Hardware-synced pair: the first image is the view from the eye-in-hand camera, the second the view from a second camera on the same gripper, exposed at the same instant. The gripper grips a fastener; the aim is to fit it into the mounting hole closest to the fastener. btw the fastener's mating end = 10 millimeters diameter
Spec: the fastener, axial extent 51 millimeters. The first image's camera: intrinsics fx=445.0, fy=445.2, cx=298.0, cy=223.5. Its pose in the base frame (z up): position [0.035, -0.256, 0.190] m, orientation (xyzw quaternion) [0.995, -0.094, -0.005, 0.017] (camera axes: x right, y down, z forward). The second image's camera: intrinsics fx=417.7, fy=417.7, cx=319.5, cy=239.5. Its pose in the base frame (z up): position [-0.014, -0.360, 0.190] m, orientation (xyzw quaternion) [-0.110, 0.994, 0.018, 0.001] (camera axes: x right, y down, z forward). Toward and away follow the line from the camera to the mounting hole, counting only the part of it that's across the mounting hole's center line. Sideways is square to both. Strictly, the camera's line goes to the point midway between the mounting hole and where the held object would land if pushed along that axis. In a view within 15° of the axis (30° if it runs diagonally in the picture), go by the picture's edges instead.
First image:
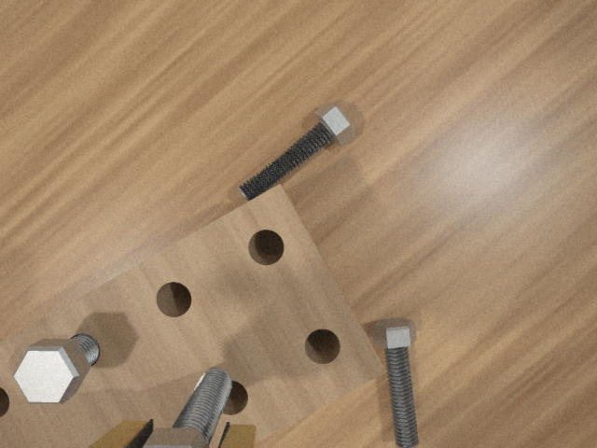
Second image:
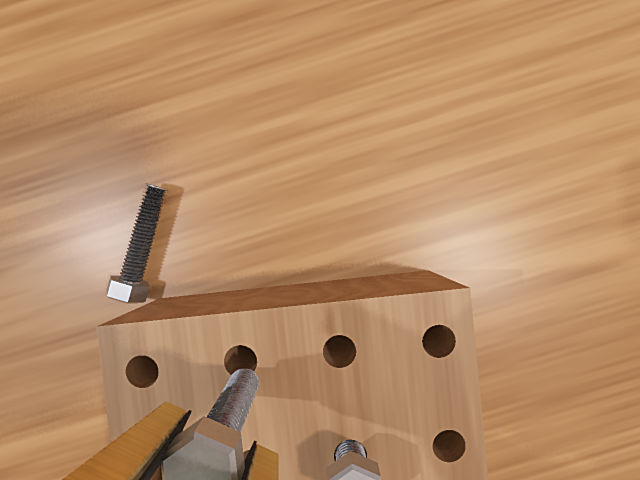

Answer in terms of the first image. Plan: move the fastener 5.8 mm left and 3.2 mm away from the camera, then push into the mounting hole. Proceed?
No. That move goes the wrong way. Shift the fastener 5.8 mm right and 3.2 mm away from the camera. Then push it straight in.
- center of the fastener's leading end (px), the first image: (216, 383)
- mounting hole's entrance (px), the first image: (230, 397)
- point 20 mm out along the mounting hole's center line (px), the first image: (218, 429)
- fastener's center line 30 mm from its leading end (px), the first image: (192, 432)
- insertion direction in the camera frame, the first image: [0.01, -0.04, 1.00]
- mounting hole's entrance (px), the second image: (240, 361)
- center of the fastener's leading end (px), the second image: (244, 382)
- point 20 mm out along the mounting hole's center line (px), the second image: (226, 384)
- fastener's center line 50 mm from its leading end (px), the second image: (199, 473)
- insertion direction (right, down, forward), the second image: [0.01, -0.04, 1.00]
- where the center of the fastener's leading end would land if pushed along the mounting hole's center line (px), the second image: (245, 380)
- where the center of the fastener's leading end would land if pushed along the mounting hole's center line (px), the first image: (217, 381)
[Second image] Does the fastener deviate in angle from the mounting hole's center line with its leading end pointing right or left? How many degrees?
0.0°
